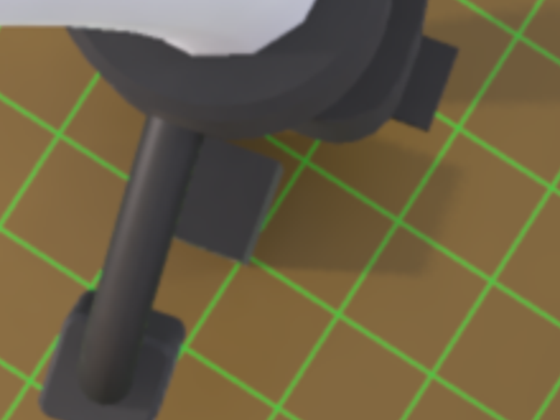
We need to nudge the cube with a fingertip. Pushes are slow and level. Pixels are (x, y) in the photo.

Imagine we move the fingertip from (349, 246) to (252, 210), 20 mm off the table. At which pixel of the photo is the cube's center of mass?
(213, 196)

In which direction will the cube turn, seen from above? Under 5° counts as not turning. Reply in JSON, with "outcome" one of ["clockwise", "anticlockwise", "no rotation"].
{"outcome": "no rotation"}
